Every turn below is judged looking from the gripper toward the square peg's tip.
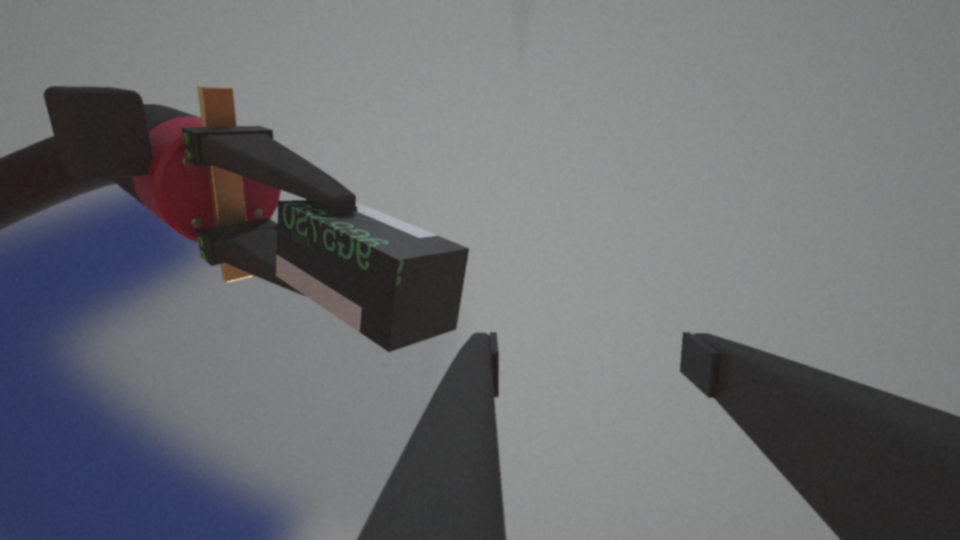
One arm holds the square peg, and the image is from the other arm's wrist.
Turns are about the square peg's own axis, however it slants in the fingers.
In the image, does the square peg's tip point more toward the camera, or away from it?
Toward
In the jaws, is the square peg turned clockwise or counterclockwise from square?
Counterclockwise
